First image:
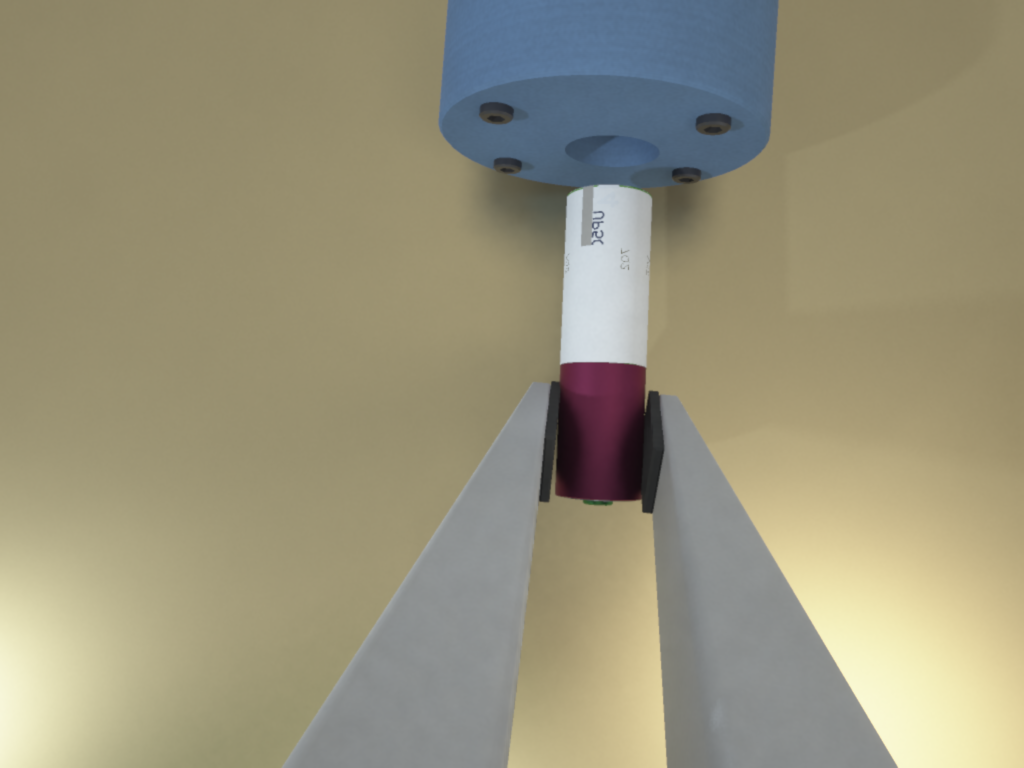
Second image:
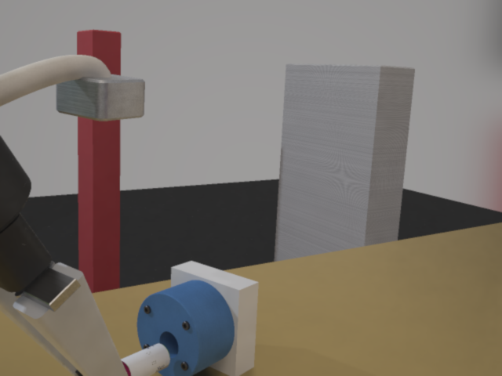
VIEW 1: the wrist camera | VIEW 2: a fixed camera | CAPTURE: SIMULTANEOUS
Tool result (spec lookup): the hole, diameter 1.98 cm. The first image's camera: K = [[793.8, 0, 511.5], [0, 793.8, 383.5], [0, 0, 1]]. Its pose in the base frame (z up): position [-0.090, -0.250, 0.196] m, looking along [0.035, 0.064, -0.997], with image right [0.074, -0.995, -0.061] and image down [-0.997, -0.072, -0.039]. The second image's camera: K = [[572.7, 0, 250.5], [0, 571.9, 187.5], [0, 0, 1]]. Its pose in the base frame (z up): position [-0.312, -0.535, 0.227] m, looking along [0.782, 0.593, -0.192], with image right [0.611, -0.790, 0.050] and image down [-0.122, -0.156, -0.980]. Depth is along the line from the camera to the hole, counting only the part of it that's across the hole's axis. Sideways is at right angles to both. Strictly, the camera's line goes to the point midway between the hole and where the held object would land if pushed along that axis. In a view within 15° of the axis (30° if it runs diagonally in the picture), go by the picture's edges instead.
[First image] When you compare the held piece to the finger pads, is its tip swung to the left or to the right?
Left

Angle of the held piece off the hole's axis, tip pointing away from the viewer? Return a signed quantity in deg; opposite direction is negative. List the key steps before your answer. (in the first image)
If it were straight, the held piece would be seen about 74° from end-on
It's seen about 72° from end-on
Its back end leans 74 - 72 = 2° toward the viewer, so its tip points away from the viewer
Final answer: +2

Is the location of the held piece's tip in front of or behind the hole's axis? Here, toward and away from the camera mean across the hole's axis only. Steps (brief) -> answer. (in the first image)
The first image: tip at (609, 196), hole at (611, 152)
The second image: tip at (161, 355), hole at (168, 344)
Let g be the gap along the axis, d the offset away from the first image's camera, and s the offset to the right in the first image
s ≈ 0.1 mm
In the first image it looks 9.3 mm out along the axis: 0.95 g + 0.32 d = 9.3
In the second image it looks 4.9 mm across the axis (down is positive): 0.84 d + 0.54 s = 4.9
Solving: g = 7.8 mm, d = 5.8 mm
Final answer: Behind

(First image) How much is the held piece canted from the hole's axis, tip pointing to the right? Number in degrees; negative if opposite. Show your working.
Tip at (609, 196)
50 mm back along its center line: (600, 427)
If it were straight, that would be at (593, 426)
The difference has a component of 7.5 px to the right
At about 4.71 px/mm, that's 7.5 / 4.71 = 1.6 mm
Its back end leans asin(1.6 / 50) = 2° that way, so its tip points to the left
Final answer: -2
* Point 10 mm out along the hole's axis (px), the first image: (608, 199)
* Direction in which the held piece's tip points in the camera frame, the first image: [0.05, -1.00, 0.07]
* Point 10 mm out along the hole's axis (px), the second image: (158, 349)
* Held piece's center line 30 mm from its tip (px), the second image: (129, 370)
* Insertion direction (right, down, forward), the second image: [0.61, -0.12, 0.78]
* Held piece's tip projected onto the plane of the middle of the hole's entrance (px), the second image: (169, 352)
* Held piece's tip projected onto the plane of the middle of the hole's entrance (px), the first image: (611, 160)

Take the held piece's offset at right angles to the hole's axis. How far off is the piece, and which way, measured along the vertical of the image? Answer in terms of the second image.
4.9 mm toward the bottom

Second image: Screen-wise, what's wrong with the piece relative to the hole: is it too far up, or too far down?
It's too far down on the screen.
